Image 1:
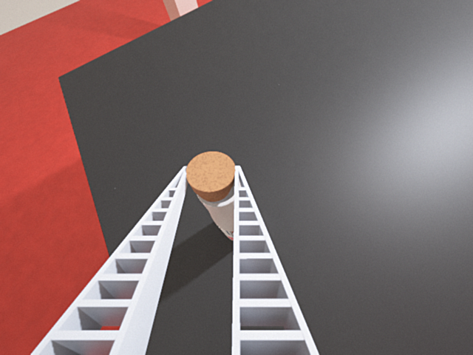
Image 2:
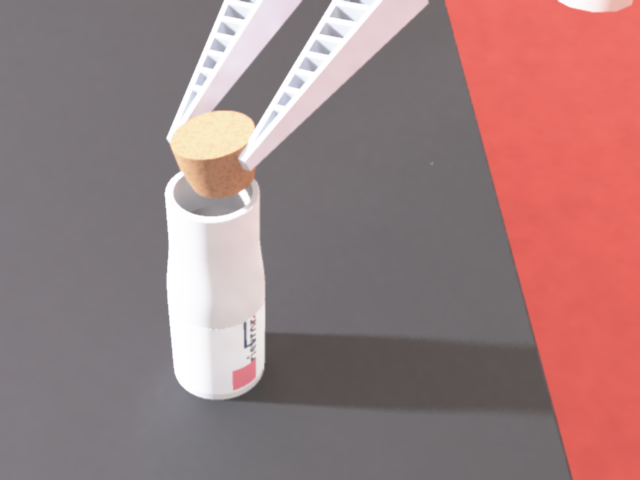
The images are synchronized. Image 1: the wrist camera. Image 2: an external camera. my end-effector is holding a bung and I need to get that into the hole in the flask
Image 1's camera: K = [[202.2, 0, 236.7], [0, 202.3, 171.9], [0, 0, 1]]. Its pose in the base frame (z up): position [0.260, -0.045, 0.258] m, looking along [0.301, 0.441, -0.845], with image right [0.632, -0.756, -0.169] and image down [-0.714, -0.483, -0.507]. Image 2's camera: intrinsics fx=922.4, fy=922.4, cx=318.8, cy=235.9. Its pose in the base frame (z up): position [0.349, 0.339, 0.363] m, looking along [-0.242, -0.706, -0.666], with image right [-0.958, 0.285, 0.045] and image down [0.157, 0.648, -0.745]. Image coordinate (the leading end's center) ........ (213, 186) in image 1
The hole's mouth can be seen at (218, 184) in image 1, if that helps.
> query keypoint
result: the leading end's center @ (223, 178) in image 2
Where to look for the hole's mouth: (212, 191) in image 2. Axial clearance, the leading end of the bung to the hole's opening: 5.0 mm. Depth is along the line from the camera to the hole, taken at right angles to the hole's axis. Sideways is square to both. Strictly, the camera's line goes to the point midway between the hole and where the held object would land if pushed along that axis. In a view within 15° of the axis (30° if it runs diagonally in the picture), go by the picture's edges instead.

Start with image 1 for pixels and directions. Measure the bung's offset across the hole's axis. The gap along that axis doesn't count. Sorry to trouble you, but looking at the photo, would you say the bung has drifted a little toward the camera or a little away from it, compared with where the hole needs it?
toward
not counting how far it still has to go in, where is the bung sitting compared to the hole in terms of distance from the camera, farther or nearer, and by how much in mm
nearer, 2.9 mm
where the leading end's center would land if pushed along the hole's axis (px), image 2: (223, 187)
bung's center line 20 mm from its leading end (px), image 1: (211, 172)
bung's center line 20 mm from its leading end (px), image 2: (213, 139)
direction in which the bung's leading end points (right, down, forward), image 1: [0.00, 0.58, 0.82]
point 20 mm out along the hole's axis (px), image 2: (211, 153)
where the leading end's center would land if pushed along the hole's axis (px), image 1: (215, 189)
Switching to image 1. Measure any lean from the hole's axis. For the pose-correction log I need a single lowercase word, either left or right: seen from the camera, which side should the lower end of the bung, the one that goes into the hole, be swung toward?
right
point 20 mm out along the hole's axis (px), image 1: (212, 172)
